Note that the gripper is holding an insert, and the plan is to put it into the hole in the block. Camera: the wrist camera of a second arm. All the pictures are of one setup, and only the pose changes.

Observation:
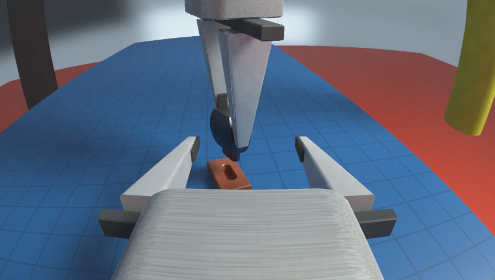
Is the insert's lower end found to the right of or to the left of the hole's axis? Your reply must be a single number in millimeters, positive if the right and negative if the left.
2.3
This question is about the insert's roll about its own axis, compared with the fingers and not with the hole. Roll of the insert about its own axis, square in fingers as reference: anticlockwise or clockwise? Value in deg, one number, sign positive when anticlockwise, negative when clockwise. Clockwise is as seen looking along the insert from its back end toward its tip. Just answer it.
10
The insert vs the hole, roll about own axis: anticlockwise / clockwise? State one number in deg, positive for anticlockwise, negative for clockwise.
10
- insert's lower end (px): (231, 155)

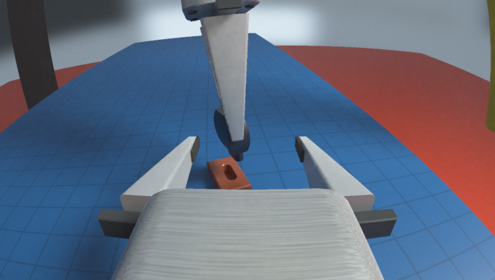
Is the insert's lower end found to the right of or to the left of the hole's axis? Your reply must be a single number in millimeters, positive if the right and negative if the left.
5.6
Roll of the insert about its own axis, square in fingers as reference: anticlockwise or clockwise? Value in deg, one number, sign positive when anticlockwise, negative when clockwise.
12
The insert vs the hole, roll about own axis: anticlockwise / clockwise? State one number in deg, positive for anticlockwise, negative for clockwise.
2
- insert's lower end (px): (236, 156)

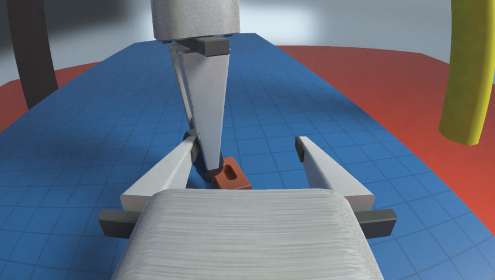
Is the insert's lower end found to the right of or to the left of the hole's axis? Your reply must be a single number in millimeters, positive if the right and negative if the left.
-16.5
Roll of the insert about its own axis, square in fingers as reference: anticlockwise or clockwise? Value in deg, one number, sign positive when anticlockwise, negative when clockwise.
14
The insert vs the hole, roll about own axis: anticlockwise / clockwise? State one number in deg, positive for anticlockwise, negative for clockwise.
14
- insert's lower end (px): (204, 175)

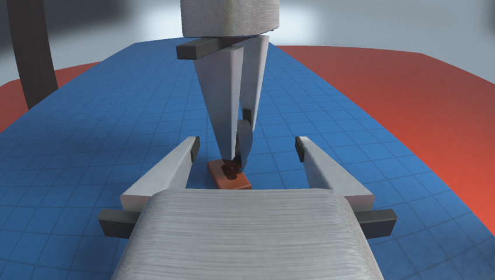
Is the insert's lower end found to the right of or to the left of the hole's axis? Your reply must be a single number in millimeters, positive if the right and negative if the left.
8.4
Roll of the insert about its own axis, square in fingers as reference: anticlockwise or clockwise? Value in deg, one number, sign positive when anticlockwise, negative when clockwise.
5
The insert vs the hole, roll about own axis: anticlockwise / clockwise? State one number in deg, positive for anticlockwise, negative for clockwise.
-36
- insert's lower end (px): (240, 167)

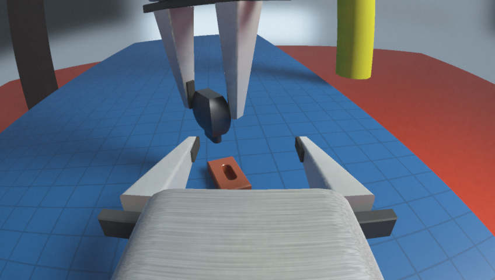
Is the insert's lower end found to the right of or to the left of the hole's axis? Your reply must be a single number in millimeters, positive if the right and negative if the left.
-8.6
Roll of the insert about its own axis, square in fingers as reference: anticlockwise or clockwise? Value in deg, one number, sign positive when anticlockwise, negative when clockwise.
-24
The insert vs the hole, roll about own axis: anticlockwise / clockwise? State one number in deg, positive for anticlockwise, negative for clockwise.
11
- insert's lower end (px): (213, 137)

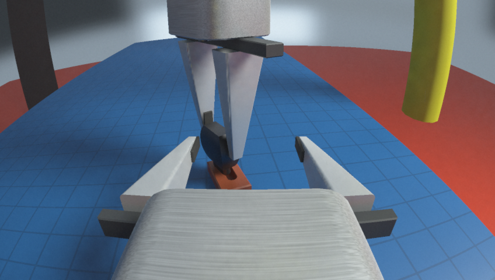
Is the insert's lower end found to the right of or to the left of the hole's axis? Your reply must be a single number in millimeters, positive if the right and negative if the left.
-4.6
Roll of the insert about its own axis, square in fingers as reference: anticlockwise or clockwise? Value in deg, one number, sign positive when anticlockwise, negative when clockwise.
0
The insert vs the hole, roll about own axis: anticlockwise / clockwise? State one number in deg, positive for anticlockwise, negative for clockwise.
13
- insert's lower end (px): (221, 168)

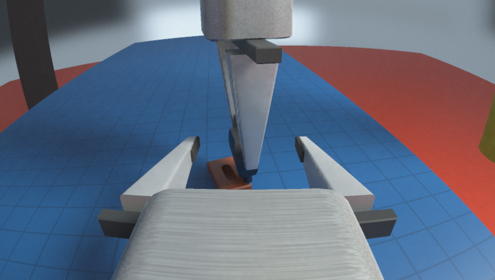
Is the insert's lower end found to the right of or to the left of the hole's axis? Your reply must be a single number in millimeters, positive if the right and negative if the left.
11.6
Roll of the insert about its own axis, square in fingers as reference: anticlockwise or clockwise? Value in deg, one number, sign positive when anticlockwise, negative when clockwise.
0
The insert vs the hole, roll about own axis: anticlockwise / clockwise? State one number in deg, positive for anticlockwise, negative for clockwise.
-10
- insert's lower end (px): (246, 176)

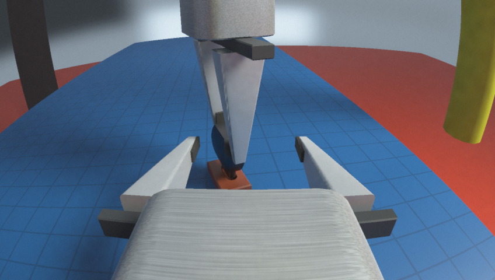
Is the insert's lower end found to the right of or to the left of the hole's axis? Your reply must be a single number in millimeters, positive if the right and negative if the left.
0.0
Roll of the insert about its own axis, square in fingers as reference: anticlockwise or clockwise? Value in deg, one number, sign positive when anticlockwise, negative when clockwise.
0
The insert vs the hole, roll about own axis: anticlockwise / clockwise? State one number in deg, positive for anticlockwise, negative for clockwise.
0
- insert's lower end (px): (228, 170)
